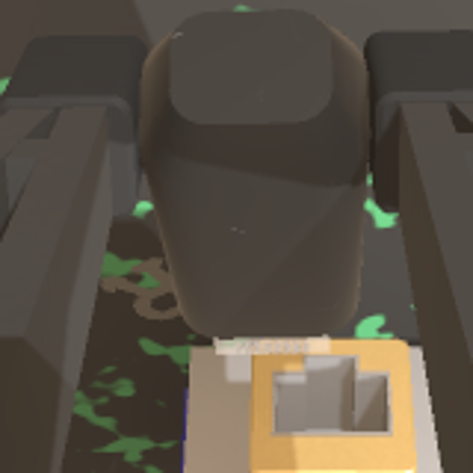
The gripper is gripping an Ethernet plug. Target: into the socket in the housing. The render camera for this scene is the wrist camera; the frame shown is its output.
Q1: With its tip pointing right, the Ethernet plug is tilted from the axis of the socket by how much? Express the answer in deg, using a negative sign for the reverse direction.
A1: 1
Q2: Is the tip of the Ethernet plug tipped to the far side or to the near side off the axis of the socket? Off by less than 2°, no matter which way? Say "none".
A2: far side
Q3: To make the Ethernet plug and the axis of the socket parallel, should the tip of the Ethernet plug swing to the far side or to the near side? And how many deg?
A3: near side, 15°
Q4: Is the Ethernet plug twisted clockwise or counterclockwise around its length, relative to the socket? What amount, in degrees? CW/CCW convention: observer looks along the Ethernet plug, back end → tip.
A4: counterclockwise, 1°
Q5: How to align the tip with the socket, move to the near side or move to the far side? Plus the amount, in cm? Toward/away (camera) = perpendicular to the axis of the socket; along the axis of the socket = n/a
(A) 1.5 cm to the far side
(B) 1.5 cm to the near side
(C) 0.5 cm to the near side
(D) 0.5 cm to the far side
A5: C
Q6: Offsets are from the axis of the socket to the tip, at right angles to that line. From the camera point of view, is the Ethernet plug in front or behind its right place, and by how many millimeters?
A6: Behind, 5 mm
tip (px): (272, 324)
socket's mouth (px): (331, 403)
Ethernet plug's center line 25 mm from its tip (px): (264, 229)
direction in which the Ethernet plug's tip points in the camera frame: [0.03, 0.48, 0.88]
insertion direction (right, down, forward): [0.02, 0.69, 0.72]
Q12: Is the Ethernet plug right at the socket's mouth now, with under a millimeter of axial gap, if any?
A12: no
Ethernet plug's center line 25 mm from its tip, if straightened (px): (268, 167)
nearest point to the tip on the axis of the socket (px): (332, 361)
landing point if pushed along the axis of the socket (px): (273, 365)
